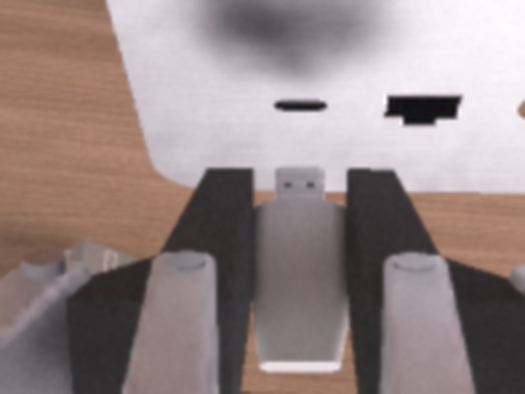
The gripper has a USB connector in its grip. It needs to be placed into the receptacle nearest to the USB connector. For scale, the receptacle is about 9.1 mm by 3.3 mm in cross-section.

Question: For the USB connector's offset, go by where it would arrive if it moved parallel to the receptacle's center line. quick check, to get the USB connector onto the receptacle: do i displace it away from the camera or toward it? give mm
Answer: toward the camera, 3.1 mm
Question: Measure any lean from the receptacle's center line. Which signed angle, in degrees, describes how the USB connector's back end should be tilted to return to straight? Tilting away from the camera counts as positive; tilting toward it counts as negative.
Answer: -6°
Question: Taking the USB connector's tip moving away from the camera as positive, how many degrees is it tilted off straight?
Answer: -6°
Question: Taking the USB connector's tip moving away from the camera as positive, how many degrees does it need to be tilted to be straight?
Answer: 6°
